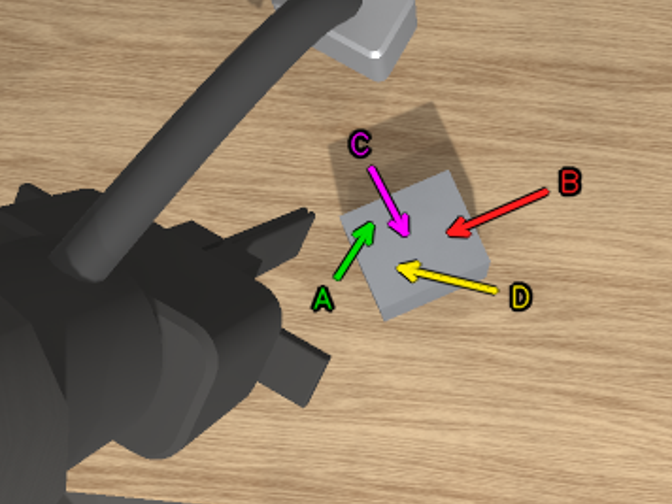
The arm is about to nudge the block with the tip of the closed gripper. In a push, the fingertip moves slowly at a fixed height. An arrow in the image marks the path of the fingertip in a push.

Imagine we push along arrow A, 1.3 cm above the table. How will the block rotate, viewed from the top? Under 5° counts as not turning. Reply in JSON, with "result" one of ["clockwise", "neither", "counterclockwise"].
{"result": "clockwise"}
